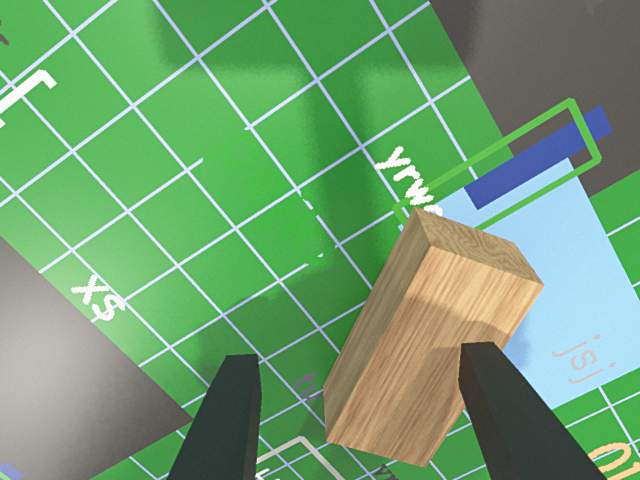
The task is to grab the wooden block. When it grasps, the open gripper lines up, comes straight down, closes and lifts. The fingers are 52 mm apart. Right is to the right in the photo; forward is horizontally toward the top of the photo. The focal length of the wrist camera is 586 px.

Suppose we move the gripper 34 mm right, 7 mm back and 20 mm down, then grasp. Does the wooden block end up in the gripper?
No

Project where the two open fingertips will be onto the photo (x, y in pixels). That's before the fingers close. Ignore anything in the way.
(379, 344) and (554, 335)

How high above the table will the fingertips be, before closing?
16 mm
